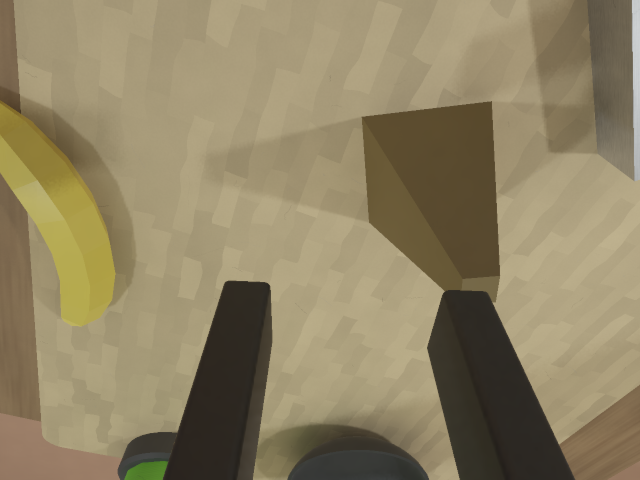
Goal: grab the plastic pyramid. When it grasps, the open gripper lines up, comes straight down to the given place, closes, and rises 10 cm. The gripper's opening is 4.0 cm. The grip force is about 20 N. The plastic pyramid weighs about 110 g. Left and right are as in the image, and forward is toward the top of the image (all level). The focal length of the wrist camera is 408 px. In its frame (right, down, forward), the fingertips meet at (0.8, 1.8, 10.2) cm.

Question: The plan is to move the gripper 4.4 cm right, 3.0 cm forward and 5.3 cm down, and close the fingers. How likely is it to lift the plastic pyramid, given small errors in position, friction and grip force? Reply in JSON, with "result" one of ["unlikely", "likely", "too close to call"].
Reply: {"result": "unlikely"}

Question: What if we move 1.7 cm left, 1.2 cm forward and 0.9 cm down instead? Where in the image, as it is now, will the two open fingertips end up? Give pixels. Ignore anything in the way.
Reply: (205, 249) and (366, 256)

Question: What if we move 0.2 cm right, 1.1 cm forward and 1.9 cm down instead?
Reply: (285, 230) and (432, 236)

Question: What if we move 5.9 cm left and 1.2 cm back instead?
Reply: (54, 340) and (204, 346)

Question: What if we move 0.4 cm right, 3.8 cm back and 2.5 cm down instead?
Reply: (300, 338) and (413, 342)
